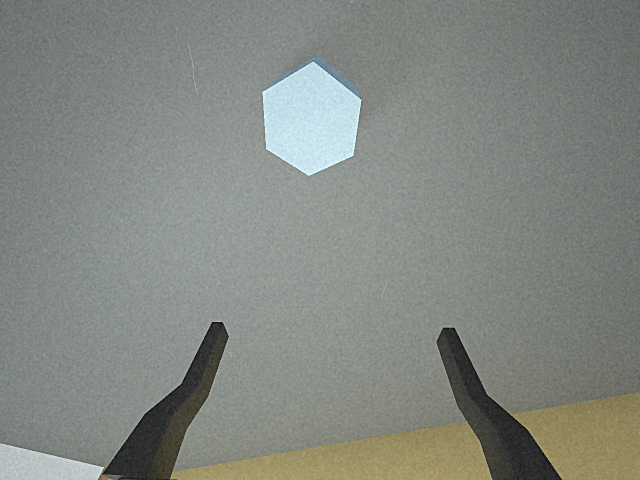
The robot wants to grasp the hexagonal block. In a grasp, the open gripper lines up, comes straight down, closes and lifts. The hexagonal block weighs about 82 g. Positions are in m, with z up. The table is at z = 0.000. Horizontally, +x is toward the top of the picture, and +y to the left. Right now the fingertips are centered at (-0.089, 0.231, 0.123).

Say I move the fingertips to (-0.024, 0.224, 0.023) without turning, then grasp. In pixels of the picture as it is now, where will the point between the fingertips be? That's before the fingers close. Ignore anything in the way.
(345, 121)

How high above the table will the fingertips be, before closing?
0.023 m

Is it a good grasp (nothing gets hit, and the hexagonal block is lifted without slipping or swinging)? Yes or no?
Yes

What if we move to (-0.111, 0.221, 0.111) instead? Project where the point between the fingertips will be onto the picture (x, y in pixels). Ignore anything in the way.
(348, 335)

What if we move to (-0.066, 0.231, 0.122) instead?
(332, 296)
